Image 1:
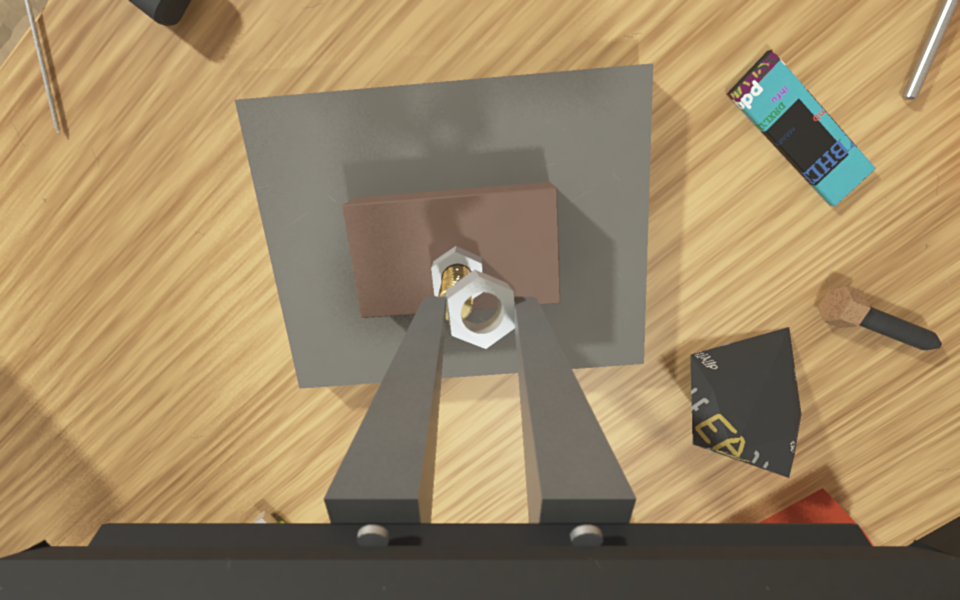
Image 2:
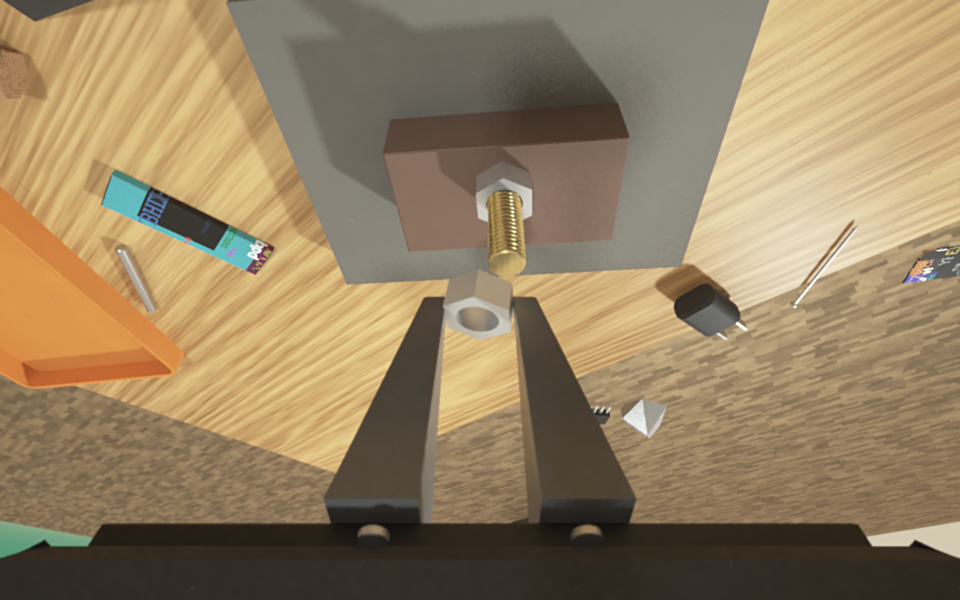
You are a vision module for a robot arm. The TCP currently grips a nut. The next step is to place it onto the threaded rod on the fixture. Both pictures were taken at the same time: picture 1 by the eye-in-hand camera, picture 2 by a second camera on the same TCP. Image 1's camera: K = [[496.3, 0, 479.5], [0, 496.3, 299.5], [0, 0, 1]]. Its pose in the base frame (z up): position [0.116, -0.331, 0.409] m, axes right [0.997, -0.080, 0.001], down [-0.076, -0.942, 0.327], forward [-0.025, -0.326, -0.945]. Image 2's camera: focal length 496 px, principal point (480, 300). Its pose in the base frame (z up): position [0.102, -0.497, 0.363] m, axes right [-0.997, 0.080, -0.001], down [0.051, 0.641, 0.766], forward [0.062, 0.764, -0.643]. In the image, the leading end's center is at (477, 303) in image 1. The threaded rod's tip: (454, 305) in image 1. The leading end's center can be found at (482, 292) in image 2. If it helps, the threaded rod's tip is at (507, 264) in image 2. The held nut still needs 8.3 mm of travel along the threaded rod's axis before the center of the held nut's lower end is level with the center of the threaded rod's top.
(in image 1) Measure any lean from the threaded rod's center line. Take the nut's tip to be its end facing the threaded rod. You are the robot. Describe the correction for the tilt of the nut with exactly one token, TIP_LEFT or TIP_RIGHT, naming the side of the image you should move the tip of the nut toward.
TIP_RIGHT
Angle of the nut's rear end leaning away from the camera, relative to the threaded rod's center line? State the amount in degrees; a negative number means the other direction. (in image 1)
-4
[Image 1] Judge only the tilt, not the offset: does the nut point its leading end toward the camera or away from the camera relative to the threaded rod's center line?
away
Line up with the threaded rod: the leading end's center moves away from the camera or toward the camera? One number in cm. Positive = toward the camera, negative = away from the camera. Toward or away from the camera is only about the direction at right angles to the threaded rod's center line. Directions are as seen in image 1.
-0.42
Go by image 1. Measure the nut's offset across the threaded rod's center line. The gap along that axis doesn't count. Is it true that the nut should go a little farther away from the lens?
Yes
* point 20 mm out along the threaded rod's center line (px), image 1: (450, 328)
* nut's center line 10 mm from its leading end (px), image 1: (482, 313)
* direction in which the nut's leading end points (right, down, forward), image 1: [-0.14, -0.27, 0.95]
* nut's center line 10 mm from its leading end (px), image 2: (477, 319)
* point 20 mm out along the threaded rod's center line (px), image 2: (509, 315)
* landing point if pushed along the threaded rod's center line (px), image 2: (482, 272)
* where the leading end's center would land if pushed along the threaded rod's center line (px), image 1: (478, 295)
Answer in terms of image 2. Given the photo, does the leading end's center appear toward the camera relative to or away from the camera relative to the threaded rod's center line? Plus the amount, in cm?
away, 0.32 cm
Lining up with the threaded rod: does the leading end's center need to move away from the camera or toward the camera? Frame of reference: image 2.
toward
